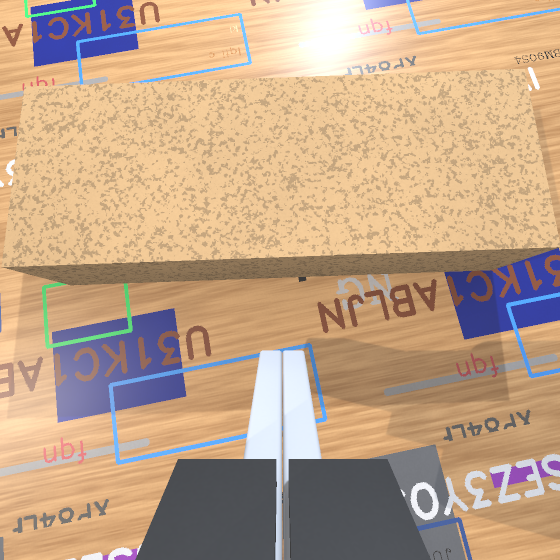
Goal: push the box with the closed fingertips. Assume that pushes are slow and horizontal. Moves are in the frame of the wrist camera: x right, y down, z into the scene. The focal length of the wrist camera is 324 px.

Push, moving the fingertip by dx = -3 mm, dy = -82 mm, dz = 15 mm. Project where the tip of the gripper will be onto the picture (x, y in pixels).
(275, 174)

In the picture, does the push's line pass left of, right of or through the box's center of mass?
Through it

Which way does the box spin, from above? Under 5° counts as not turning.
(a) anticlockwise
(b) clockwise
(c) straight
c

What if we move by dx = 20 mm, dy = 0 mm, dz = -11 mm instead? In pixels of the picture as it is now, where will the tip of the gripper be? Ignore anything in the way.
(339, 385)

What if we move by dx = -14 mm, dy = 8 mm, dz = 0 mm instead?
(244, 396)
